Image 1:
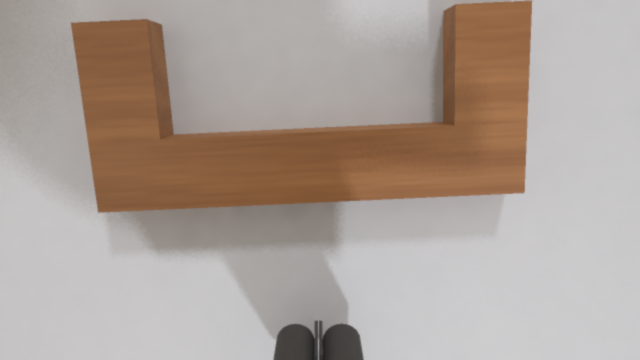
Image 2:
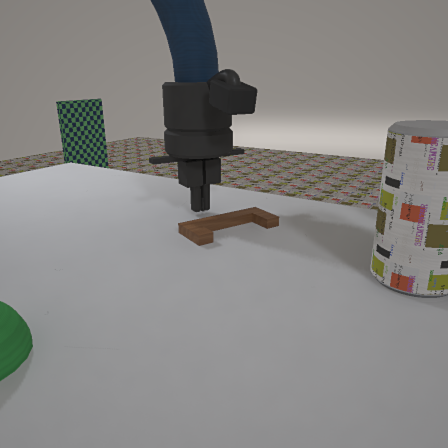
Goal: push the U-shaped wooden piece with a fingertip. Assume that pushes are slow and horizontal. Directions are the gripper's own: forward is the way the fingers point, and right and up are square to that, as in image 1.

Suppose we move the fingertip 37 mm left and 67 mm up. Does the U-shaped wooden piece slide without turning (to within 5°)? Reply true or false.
false

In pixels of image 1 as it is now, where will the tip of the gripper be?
(160, 88)

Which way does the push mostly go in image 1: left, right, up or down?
up

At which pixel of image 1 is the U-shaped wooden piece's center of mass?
(307, 133)

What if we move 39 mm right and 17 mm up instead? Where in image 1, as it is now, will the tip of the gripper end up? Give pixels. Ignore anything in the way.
(472, 287)

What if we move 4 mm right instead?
(333, 346)
